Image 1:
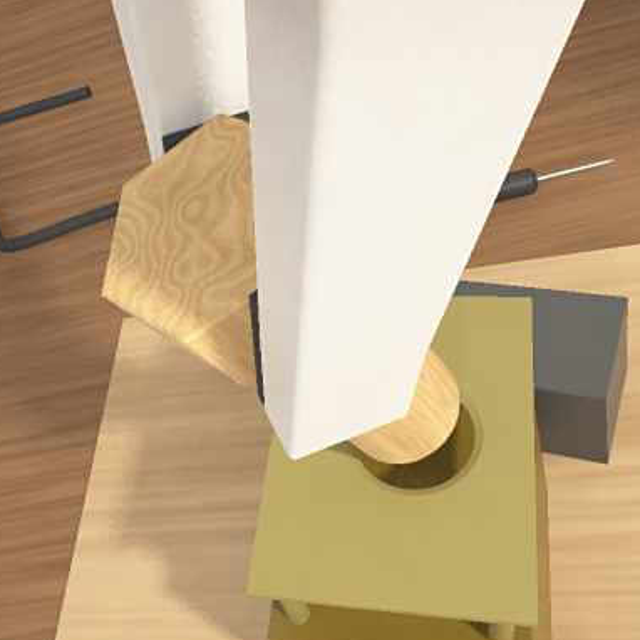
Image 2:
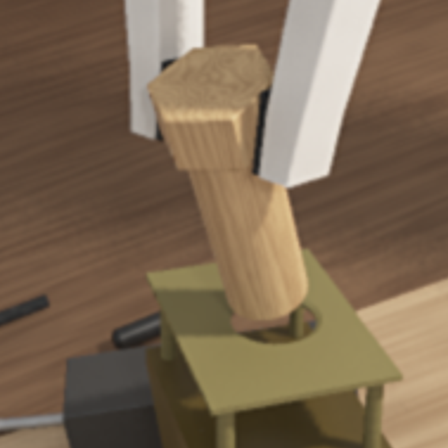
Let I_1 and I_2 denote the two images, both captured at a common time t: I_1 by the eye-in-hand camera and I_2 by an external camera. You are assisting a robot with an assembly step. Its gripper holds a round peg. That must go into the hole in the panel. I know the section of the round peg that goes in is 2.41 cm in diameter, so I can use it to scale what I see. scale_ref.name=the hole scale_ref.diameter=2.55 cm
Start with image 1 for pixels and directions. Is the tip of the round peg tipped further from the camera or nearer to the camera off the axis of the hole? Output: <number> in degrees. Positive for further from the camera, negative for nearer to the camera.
9

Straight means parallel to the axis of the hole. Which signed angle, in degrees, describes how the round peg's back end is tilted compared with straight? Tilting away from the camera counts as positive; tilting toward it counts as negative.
-9°

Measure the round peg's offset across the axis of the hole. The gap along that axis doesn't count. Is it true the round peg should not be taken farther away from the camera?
Yes

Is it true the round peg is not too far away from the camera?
No

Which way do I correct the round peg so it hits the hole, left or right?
right

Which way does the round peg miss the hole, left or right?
left

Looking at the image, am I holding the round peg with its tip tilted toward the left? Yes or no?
No

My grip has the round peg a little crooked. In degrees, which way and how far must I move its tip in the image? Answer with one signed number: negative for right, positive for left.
17°
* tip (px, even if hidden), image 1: (404, 408)
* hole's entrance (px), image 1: (412, 432)
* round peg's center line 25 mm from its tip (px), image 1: (358, 366)
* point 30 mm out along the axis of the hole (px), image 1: (405, 354)
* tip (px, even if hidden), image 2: (268, 293)
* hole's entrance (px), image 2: (273, 317)
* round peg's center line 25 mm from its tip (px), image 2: (252, 233)
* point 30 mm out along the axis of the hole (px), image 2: (275, 228)
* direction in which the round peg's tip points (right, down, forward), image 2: [0.22, 0.75, 0.63]
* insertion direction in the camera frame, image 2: [0.01, 0.91, 0.42]
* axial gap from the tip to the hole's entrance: 8 mm
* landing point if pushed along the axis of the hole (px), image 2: (267, 316)
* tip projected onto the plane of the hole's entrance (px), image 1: (406, 427)
